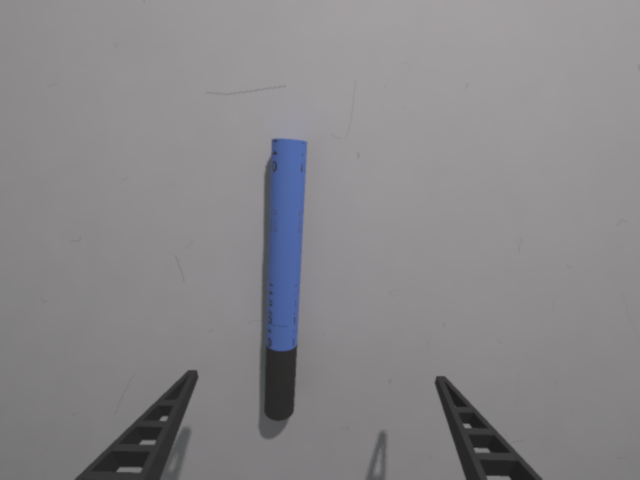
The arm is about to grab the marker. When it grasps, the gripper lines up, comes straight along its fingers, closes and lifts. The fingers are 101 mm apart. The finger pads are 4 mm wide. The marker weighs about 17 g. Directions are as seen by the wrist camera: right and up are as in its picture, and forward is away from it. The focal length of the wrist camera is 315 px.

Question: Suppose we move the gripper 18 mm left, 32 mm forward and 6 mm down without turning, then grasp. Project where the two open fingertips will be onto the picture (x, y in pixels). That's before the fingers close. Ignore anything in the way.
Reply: [186, 360] and [378, 364]

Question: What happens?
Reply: It's held firmly, and lifts cleanly.
